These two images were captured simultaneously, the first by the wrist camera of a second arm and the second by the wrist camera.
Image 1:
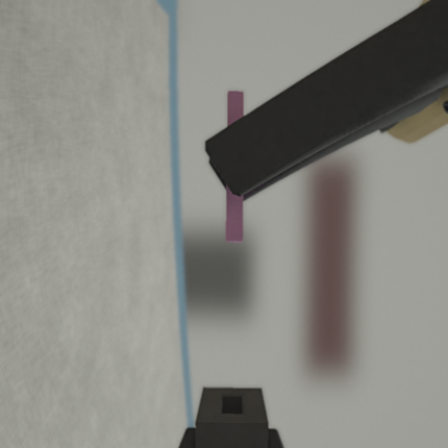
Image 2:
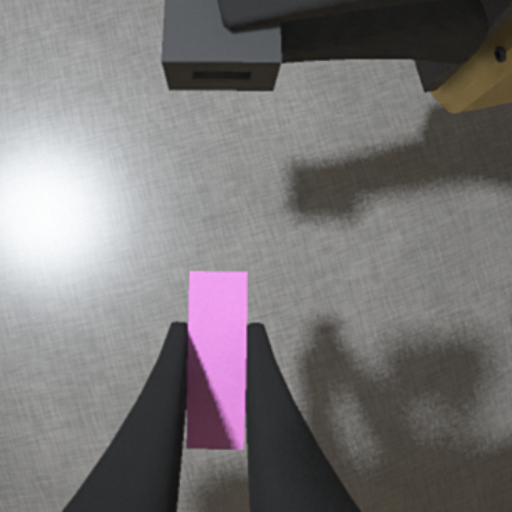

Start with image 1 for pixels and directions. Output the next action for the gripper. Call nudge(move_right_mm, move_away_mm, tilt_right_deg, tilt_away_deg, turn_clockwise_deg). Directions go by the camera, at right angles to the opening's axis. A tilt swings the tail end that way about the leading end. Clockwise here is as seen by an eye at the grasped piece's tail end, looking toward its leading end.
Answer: nudge(0.0, 0.0, 0, 0, 0)

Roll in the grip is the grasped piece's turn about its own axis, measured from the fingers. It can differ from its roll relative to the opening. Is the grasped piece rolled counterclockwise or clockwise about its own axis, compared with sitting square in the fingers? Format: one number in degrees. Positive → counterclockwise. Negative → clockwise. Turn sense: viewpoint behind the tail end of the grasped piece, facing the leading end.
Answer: 0
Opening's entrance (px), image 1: (232, 403)
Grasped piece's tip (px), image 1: (234, 241)
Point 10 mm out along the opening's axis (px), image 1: (232, 368)
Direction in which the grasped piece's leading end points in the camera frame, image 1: [-0.01, 1.00, 0.08]
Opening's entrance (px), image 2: (221, 77)
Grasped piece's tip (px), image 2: (218, 271)
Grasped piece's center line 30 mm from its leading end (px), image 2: (215, 409)
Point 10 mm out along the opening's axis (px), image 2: (220, 118)
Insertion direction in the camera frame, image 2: [0.02, -0.97, 0.26]
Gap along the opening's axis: 0.044 m
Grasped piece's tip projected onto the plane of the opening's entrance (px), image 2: (221, 77)
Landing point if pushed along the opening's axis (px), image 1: (232, 403)

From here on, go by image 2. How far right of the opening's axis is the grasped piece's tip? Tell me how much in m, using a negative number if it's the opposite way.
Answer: 0.000

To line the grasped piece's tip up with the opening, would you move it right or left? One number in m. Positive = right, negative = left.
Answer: 0.000
